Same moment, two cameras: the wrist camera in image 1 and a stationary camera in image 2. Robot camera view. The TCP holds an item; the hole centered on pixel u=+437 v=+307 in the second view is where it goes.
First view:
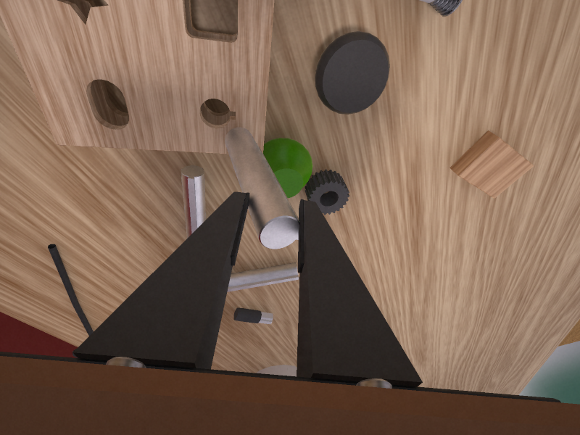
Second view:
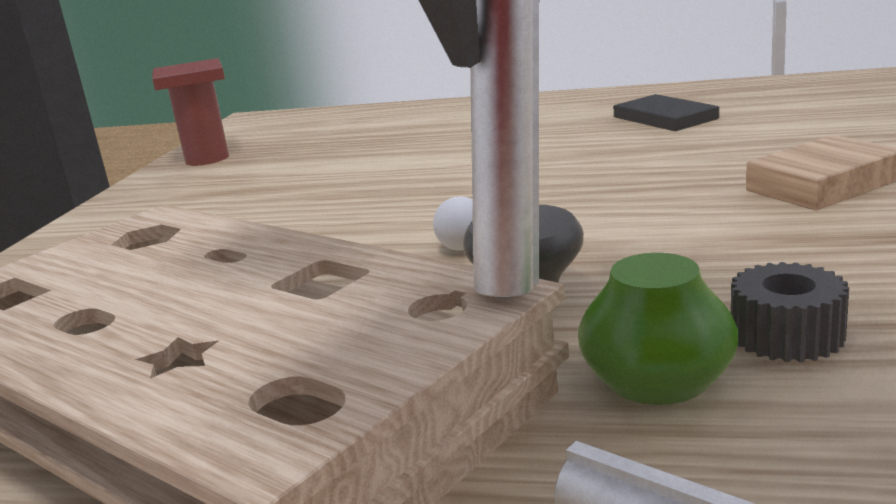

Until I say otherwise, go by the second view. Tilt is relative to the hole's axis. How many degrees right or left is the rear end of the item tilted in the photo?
5° right.
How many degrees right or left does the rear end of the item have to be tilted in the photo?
5° left.
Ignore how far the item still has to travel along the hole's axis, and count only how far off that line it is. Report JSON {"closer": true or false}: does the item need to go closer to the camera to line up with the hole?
{"closer": true}
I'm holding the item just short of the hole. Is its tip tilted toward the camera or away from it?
Toward the camera.
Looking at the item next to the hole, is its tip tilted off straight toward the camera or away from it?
Its tip is tilted off toward the camera.
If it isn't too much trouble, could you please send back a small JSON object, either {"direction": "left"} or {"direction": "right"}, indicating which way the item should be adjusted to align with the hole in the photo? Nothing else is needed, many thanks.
{"direction": "left"}
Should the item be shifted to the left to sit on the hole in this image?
Yes
